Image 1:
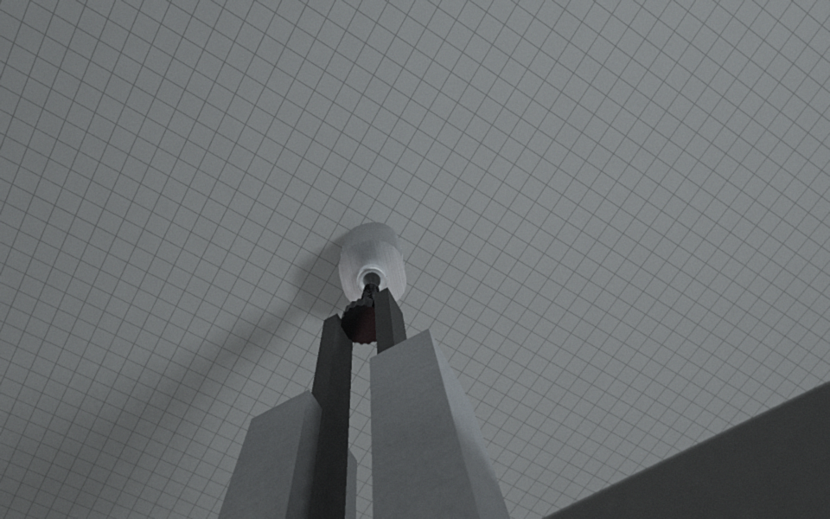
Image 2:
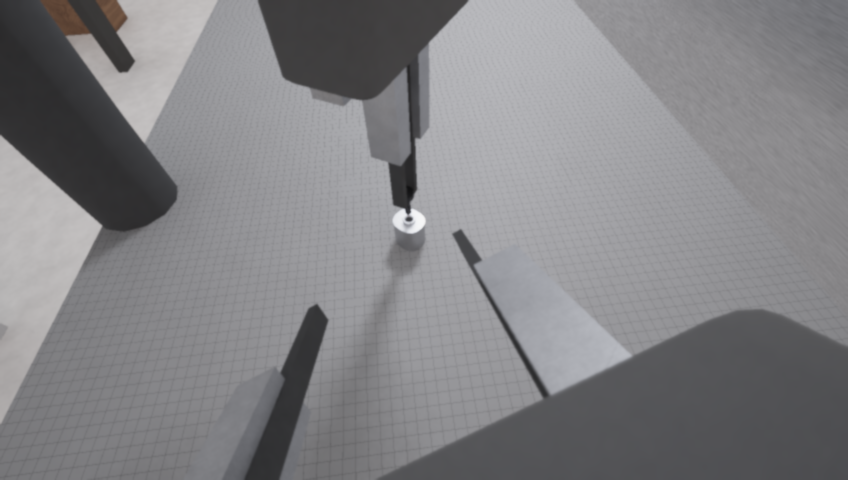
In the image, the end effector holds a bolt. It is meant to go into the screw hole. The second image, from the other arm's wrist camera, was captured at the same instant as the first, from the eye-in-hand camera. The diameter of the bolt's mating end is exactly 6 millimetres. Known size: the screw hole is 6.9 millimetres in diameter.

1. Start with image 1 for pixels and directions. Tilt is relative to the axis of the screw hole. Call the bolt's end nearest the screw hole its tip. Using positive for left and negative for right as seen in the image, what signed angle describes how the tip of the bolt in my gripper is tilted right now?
-5°

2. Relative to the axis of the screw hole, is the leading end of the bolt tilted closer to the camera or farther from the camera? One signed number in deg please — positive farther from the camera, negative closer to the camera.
-3

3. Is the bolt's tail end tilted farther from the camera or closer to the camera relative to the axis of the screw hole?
Farther
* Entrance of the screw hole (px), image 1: [371, 281]
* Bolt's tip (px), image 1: [371, 289]
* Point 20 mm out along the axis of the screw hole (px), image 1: [371, 301]
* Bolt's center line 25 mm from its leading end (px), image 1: [363, 321]
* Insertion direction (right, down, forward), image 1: [-0.07, -0.31, 0.95]
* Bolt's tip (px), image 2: [408, 212]
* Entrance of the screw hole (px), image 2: [409, 218]
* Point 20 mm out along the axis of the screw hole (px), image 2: [407, 203]
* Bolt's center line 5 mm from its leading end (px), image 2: [407, 208]
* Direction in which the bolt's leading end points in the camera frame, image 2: [0.06, 0.51, 0.86]
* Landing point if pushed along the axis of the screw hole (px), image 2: [409, 218]
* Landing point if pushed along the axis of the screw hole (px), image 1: [371, 281]
